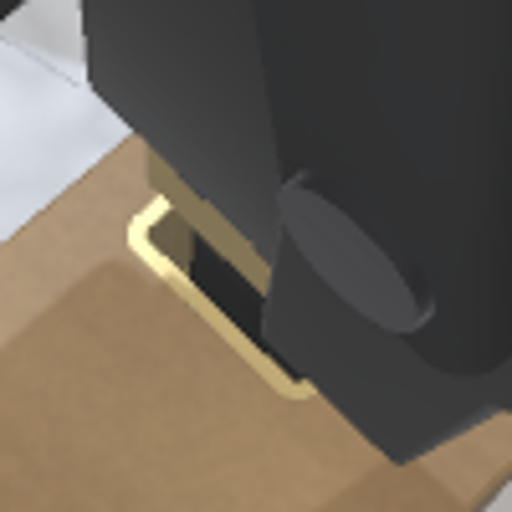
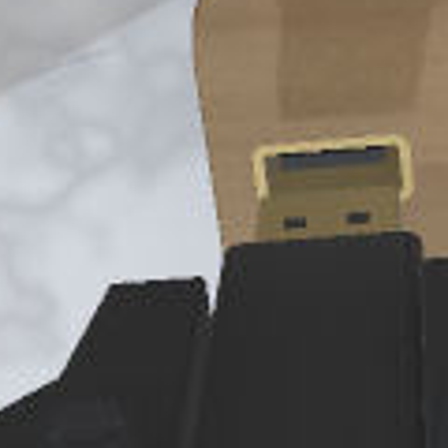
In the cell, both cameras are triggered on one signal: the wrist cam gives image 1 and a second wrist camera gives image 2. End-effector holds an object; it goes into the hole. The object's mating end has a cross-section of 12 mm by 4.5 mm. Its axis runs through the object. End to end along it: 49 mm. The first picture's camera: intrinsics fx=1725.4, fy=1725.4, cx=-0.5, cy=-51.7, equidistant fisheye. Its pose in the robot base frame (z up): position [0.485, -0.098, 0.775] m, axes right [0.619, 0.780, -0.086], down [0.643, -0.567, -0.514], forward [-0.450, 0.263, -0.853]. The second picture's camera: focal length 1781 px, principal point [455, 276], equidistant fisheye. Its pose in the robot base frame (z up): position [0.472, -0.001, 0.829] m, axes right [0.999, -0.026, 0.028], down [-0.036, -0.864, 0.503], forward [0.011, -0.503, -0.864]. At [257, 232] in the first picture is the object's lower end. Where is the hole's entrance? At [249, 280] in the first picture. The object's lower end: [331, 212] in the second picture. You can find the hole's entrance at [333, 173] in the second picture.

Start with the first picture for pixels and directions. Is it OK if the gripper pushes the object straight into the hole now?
Yes. It's lined up and straight, so slide it straight in.
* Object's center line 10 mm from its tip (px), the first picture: [267, 151]
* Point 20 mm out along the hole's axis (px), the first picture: [269, 126]
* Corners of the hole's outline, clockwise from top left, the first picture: [141, 234], [203, 179], [360, 327], [297, 386]
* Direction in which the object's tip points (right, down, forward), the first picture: [0.09, 0.51, 0.85]
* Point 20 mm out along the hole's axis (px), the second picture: [325, 285]
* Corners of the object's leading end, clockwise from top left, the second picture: [259, 195], [398, 183], [403, 229], [266, 240]
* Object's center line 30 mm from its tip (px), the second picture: [318, 408]
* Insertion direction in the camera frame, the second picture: [-0.03, -0.50, 0.86]
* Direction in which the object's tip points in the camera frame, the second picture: [-0.03, -0.50, 0.86]
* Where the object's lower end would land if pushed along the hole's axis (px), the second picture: [334, 173]
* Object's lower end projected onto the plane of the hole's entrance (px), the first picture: [250, 282]
